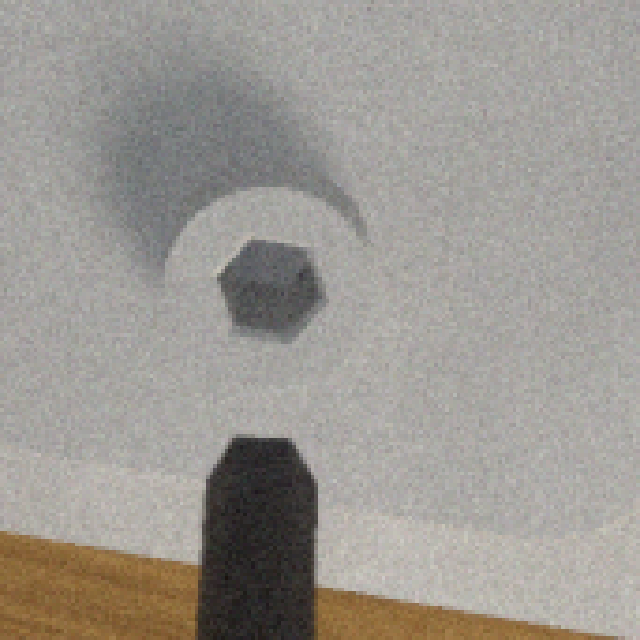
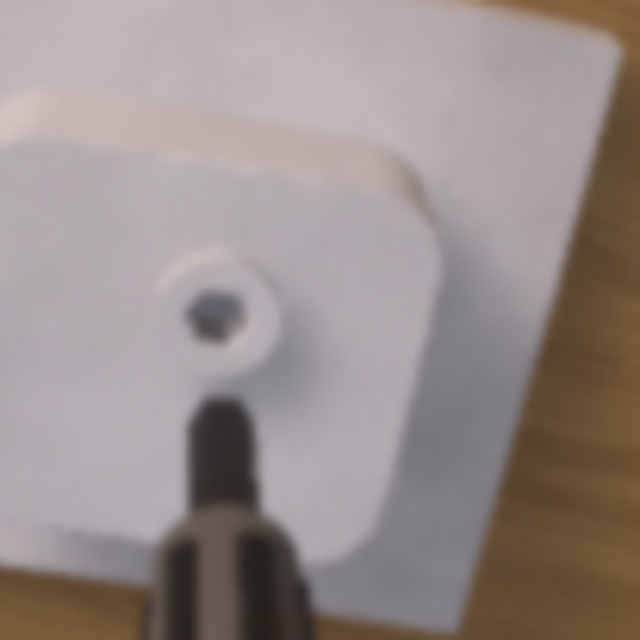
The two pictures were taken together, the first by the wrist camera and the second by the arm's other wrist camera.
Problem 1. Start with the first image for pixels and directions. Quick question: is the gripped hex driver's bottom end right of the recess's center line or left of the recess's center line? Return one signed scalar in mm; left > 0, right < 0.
+1
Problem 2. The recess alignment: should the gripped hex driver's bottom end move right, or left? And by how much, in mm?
1 mm right
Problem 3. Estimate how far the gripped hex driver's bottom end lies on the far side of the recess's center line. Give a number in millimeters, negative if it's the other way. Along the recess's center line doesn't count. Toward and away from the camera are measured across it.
0
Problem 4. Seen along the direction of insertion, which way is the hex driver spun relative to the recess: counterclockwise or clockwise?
It's spun counterclockwise.
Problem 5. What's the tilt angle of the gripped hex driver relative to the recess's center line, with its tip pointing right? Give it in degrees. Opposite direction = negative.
+1
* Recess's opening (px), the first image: [268, 289]
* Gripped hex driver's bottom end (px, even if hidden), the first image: [261, 478]
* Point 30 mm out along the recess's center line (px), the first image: [268, 449]
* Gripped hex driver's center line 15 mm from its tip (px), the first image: [258, 573]
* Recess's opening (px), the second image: [217, 320]
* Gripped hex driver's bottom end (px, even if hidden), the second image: [221, 421]
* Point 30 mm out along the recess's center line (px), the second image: [217, 401]
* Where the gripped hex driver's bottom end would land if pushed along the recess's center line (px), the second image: [221, 322]
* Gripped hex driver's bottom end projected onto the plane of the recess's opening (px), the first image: [262, 285]
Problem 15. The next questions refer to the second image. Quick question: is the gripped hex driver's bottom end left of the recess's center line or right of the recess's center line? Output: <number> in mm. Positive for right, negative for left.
+1
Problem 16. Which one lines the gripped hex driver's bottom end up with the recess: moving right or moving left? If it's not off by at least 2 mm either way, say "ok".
ok
